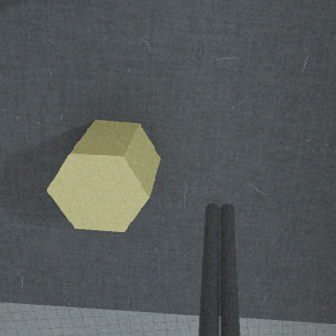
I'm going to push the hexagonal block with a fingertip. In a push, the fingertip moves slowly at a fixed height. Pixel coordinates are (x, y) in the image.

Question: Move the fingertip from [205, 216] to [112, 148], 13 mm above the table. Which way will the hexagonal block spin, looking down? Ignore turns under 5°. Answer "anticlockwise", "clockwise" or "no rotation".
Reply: anticlockwise
